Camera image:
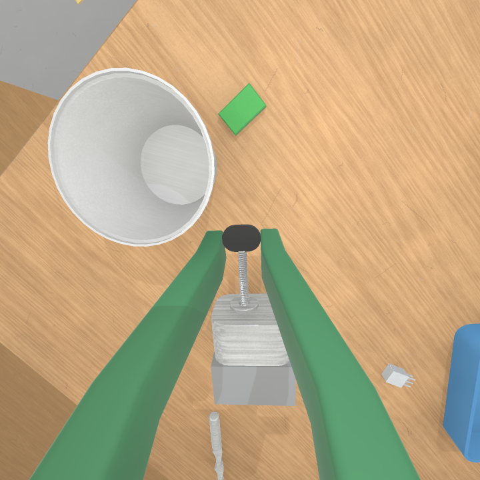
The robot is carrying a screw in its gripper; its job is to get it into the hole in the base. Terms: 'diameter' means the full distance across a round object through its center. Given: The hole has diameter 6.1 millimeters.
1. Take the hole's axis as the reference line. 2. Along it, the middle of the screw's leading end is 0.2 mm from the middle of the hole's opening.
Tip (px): (244, 303)
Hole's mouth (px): (244, 302)
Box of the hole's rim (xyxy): [238, 299, 249, 304]
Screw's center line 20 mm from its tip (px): (243, 272)
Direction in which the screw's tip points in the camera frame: [0.05, 0.95, 0.29]
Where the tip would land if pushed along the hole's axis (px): (244, 304)
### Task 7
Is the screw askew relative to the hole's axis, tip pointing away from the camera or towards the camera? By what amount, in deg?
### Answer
1° away
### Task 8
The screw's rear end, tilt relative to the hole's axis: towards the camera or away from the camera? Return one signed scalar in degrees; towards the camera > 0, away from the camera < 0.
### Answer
1
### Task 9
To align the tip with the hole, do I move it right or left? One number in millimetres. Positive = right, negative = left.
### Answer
0
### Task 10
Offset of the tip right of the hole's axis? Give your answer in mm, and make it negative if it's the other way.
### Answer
0
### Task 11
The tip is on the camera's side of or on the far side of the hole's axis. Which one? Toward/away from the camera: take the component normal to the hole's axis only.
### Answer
Camera's side
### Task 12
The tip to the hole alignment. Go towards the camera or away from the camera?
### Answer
Away
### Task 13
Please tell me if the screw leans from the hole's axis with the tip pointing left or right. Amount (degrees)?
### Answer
0°
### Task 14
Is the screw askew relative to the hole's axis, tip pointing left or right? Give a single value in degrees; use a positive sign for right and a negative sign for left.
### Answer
0
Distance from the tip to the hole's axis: 2 mm
